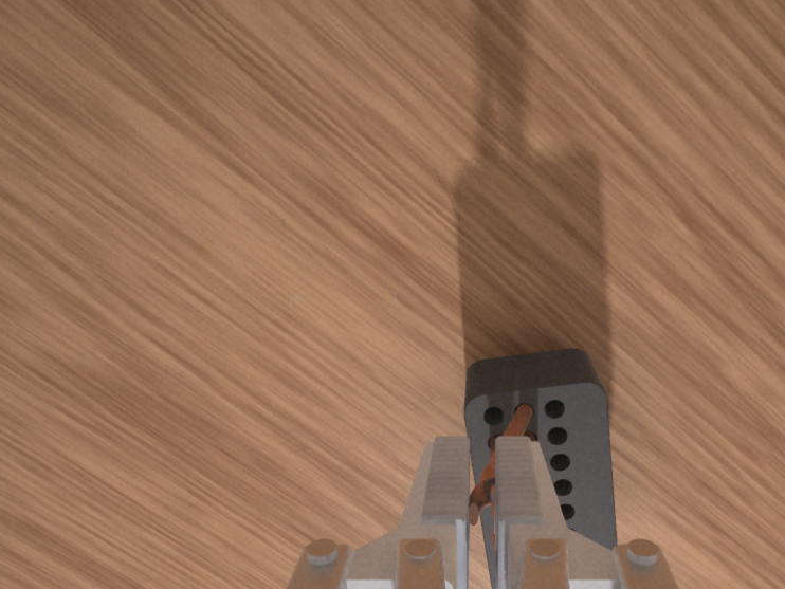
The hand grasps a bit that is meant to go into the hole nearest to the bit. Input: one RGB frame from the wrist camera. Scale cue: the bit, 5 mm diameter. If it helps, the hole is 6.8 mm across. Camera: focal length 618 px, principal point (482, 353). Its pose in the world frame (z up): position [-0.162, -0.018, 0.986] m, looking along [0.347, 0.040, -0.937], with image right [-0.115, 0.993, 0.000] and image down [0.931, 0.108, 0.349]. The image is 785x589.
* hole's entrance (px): (524, 412)
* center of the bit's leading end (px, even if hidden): (525, 411)
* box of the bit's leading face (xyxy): [518, 405, 531, 417]
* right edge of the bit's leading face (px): (531, 410)
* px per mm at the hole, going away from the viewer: 2.8
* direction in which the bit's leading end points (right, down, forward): [0.21, -0.19, 0.96]
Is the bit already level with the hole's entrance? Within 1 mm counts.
no
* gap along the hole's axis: 4 mm
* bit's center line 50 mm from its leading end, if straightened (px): (538, 502)
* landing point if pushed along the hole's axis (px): (524, 405)
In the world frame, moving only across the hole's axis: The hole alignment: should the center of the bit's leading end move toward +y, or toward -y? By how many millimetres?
0 mm
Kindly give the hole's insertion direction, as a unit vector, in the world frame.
[0.00, 0.00, -1.00]
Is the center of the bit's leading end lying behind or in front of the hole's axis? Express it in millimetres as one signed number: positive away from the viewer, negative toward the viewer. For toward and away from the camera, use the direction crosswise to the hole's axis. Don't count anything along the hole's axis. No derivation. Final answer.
-2
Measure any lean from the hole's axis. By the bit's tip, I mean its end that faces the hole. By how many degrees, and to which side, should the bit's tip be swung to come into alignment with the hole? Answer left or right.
10.3 degrees, left
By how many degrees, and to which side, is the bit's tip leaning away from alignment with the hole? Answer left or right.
10.3 degrees, right
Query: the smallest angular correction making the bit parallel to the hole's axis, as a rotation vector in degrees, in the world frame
[-13, 8, 0]
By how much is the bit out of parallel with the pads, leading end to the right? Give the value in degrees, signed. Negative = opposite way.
11.9
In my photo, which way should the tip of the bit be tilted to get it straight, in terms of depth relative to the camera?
Toward the camera
